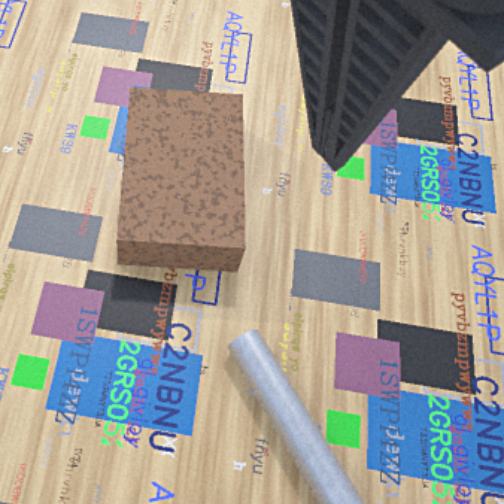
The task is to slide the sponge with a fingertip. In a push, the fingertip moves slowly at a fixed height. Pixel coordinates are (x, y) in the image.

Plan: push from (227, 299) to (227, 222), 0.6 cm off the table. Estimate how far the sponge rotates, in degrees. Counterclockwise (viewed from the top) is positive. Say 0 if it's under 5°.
12
